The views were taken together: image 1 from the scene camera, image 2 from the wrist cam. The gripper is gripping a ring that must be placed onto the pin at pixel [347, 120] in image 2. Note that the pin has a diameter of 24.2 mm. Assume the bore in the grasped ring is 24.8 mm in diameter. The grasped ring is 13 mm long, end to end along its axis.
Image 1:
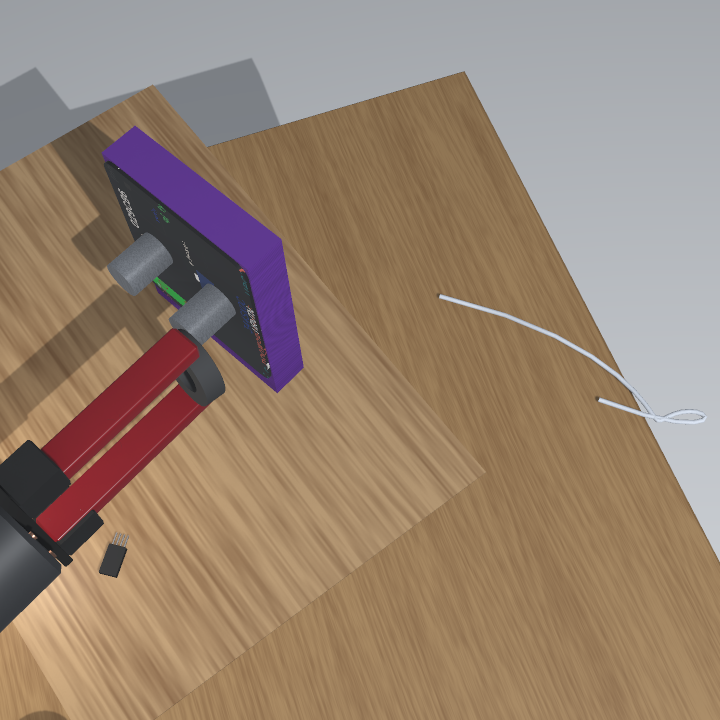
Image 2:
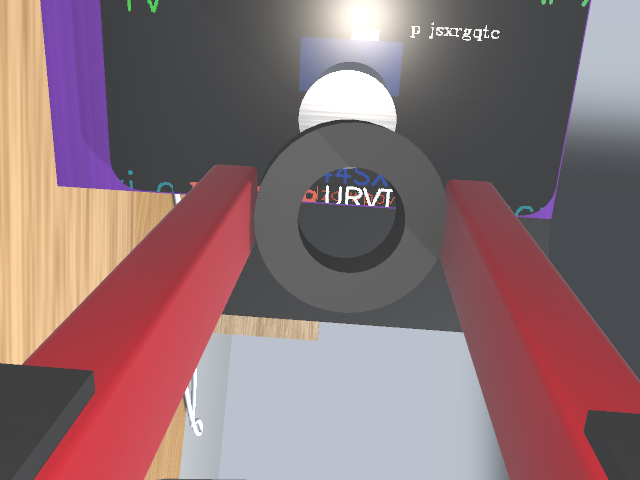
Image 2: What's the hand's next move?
Swing the ring's tail end 6 degrees to the left and 5 degrees toward the bottom of the picture, pivoting on its leading end. Move the ring 21.3 mm toward the top of the picture. Then guide it straight on.
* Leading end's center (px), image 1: (201, 361)
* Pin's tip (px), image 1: (183, 333)
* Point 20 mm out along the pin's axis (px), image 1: (158, 357)
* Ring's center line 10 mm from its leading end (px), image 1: (187, 371)
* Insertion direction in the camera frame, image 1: [0.67, -0.67, 0.31]
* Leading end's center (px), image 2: (346, 210)
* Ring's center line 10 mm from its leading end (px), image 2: (350, 218)
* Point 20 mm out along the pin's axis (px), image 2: (345, 134)
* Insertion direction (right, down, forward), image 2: [0.06, -0.33, 0.94]
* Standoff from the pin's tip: 5.8 mm
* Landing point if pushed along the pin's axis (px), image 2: (347, 203)
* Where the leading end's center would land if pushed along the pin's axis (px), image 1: (208, 354)
